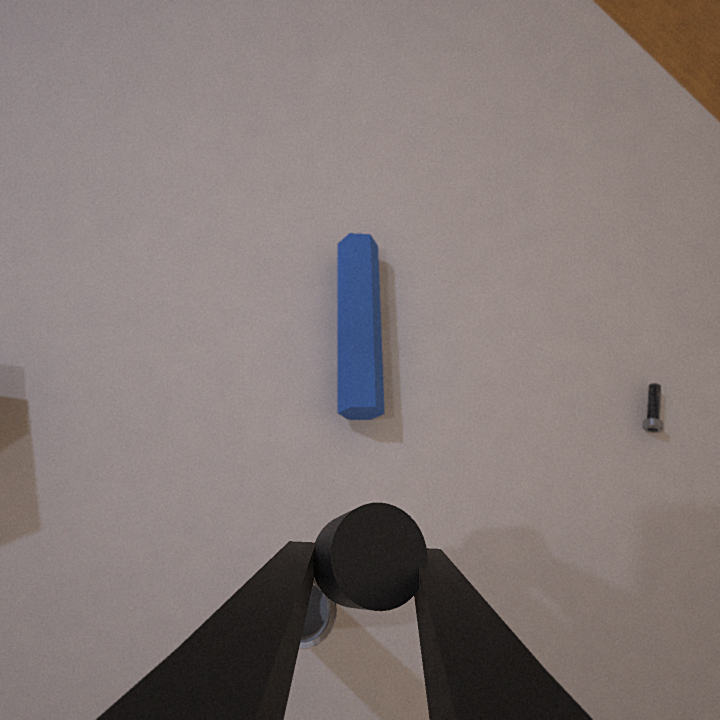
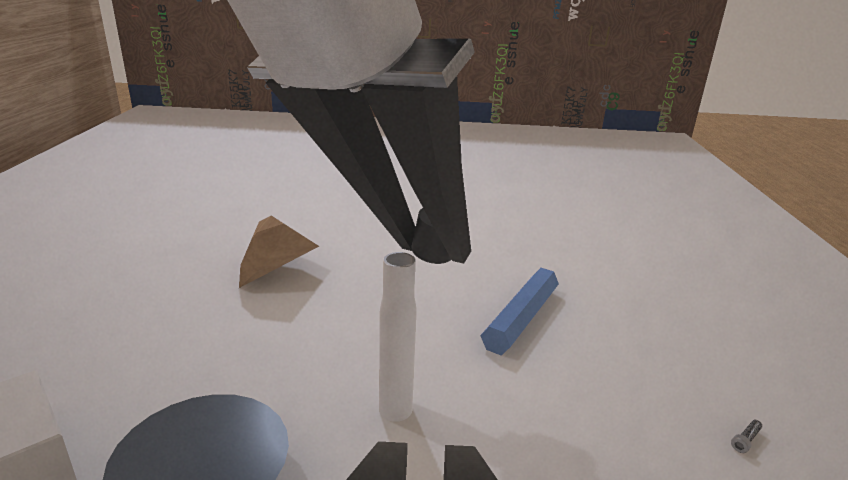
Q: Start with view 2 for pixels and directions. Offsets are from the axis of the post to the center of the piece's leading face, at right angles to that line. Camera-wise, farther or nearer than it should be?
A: Farther
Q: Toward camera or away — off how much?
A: 3.7 mm away from the camera.
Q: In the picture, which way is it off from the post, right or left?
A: right
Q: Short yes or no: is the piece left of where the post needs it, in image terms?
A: No
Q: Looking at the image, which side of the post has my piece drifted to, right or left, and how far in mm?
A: Right, 16.5 mm
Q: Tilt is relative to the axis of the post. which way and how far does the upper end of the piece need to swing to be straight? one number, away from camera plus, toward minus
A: +5.8°
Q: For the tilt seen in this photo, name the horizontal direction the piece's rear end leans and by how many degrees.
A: Right, 8.2°
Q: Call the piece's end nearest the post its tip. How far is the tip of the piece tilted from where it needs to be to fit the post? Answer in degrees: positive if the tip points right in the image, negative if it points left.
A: -8.2°
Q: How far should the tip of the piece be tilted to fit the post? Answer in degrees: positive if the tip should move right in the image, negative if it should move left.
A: +8.2°
